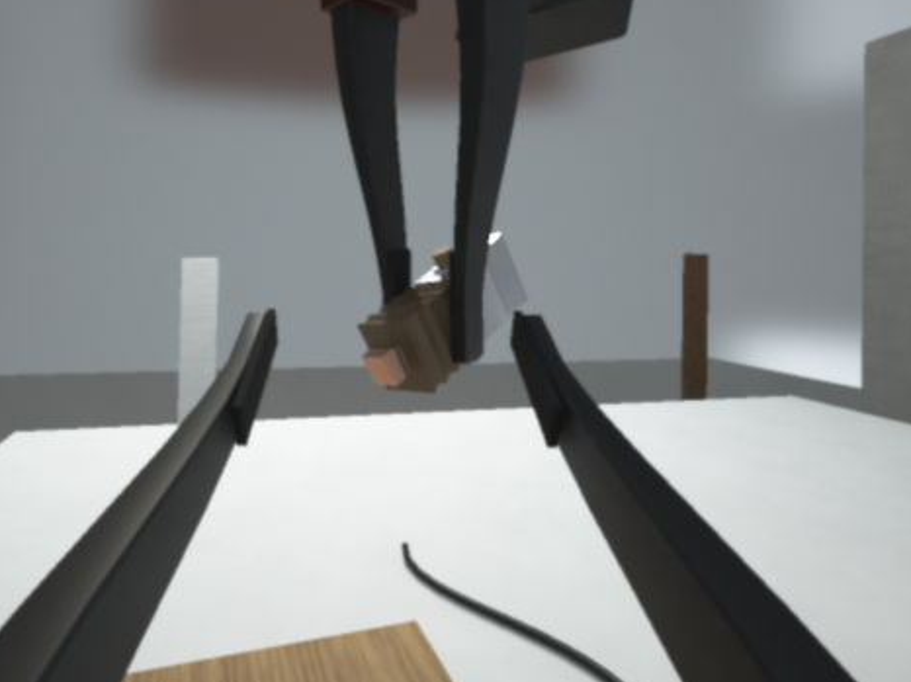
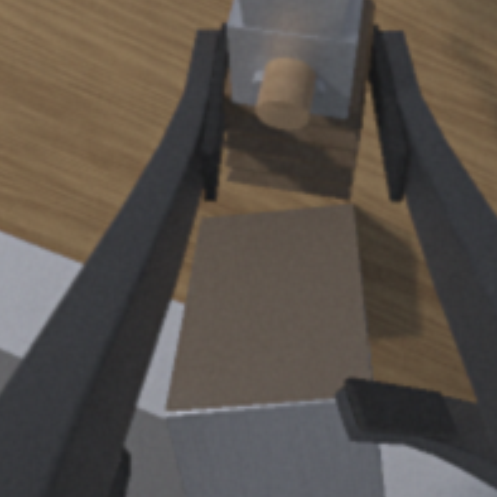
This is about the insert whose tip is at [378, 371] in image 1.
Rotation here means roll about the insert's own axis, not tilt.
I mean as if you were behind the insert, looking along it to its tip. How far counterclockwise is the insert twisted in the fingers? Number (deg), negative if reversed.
-9
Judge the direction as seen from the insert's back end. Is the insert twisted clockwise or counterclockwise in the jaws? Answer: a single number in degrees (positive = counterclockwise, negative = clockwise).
-9
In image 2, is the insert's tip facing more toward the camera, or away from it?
away
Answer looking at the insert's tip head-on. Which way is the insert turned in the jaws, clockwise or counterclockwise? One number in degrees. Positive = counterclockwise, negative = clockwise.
+9
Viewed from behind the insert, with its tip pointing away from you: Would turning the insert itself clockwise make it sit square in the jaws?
no
